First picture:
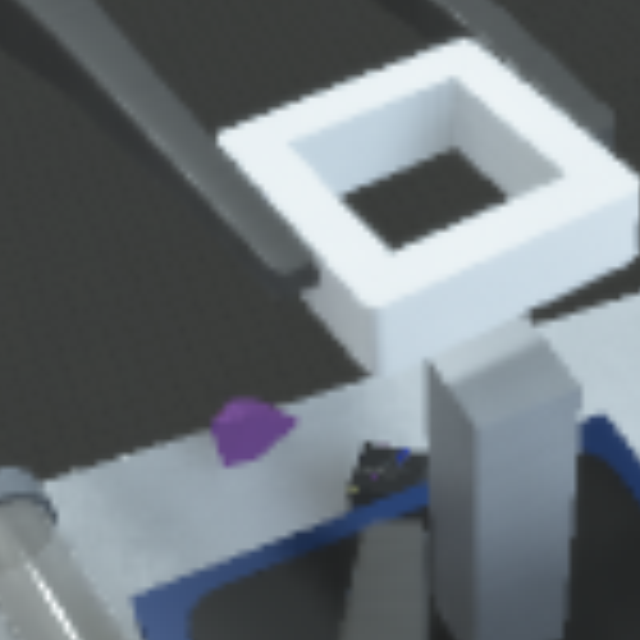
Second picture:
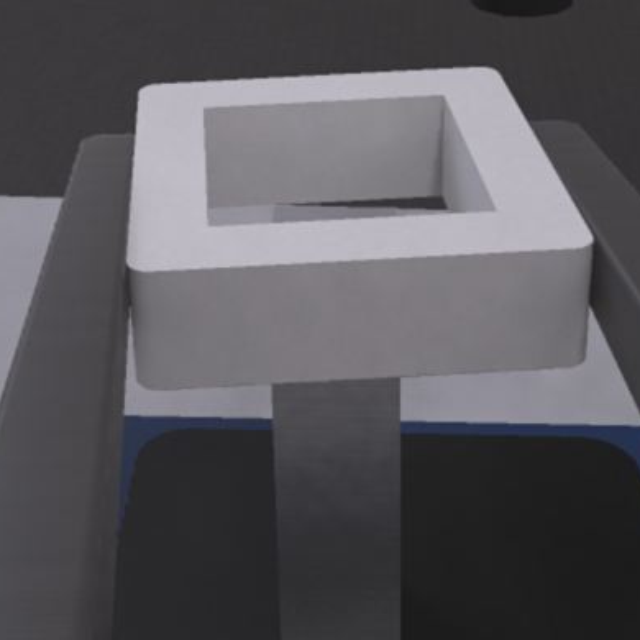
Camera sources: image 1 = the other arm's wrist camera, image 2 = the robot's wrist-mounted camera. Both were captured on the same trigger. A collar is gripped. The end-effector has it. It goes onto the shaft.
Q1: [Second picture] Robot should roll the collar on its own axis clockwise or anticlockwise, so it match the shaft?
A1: clockwise
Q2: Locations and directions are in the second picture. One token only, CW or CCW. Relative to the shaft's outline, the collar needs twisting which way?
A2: CW
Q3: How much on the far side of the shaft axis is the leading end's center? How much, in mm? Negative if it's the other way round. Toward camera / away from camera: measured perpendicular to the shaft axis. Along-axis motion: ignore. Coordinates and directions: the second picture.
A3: -17.2
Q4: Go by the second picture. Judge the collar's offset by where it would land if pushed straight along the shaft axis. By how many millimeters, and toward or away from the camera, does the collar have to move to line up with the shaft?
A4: 17.2 mm away from the camera.
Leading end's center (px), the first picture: (427,231)
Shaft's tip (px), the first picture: (502,369)
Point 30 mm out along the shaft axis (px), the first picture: (504,156)
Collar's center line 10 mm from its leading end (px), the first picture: (424,163)
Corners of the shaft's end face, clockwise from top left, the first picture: (423,351), (525,313), (582,387), (476,428)
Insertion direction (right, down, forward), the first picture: [0.02, 0.68, 0.73]
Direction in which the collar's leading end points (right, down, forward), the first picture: [0.02, 0.68, 0.73]
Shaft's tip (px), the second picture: (334,238)
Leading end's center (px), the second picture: (338,262)
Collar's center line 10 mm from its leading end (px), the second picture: (336,161)
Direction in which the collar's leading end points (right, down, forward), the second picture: [0.05, 0.94, 0.34]
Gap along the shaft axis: 7.4 mm
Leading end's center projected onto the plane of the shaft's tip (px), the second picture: (340,333)
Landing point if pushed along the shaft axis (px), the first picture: (428,278)
